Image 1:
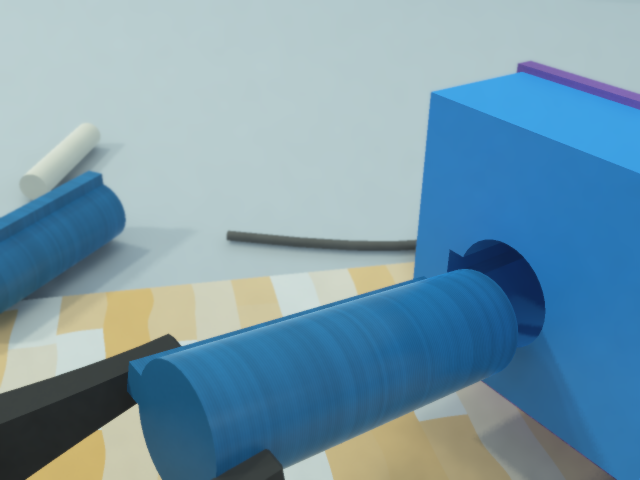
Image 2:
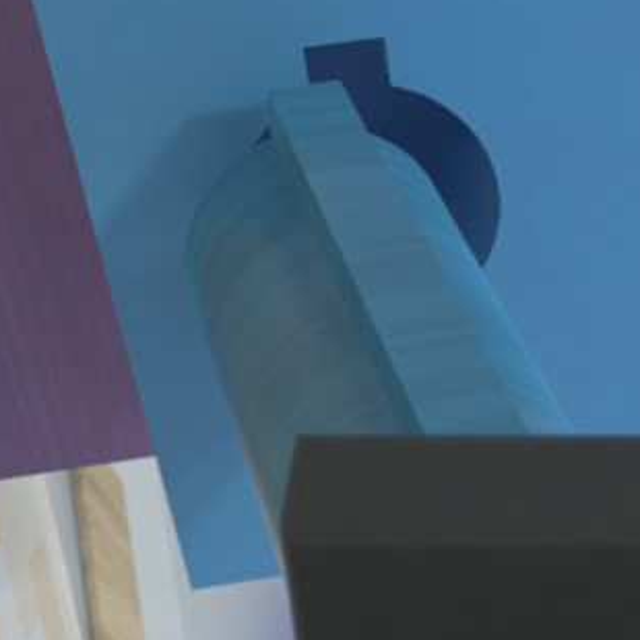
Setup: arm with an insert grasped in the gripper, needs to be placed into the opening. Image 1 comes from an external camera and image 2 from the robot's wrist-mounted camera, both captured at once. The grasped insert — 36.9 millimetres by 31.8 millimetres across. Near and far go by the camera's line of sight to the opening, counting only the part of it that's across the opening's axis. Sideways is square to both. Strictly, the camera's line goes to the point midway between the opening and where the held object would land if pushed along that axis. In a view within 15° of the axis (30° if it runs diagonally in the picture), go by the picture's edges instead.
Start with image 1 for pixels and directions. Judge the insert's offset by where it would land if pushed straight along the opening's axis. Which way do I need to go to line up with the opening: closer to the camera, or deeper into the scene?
Closer to the camera.
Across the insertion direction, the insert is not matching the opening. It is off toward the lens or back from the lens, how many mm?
Back from the lens, 5.4 mm.
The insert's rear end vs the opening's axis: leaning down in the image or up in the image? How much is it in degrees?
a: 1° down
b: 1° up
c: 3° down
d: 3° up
d
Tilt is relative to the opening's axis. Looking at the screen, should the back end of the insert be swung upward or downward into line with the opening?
downward
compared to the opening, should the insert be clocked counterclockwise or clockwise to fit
counterclockwise
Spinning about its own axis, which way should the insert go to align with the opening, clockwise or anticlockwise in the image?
It should go anticlockwise.
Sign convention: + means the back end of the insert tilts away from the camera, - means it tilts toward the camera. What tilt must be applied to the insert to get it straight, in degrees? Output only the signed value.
+9
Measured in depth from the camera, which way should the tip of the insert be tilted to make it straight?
Toward the camera
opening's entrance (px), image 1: (499, 293)
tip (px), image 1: (472, 322)
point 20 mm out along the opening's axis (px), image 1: (450, 315)
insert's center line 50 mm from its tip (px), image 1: (344, 369)
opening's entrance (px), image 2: (369, 214)
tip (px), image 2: (318, 253)
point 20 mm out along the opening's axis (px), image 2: (385, 292)
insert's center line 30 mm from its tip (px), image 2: (381, 395)
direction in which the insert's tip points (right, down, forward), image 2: [-0.32, -0.67, 0.67]
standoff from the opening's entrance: 9.5 mm
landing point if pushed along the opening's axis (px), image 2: (313, 217)
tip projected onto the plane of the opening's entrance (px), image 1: (494, 312)
